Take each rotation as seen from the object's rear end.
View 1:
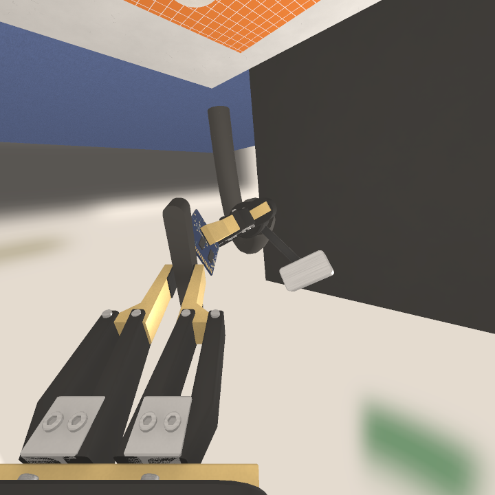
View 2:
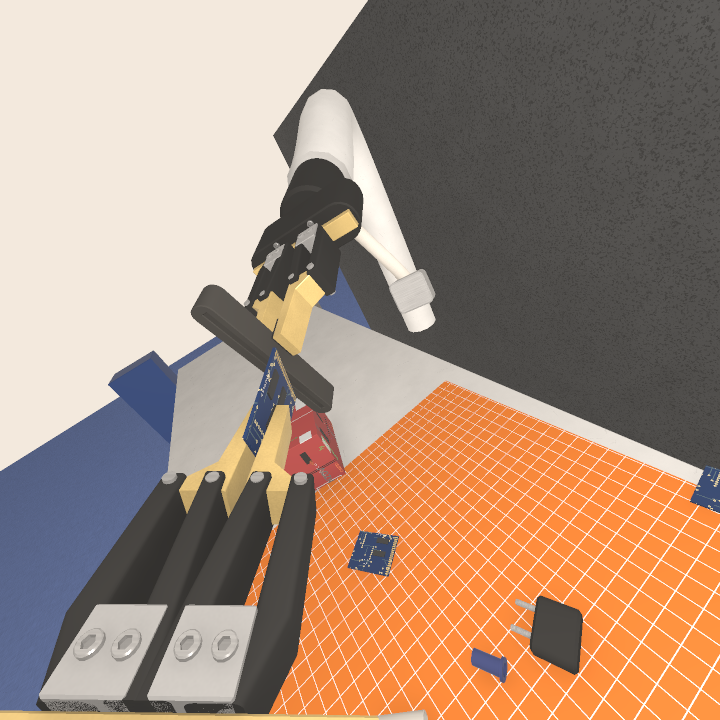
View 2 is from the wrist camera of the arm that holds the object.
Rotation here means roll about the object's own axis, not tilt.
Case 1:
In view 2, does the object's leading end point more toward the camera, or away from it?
away
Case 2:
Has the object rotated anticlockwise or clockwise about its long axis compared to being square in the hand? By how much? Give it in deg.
anticlockwise, 6 deg
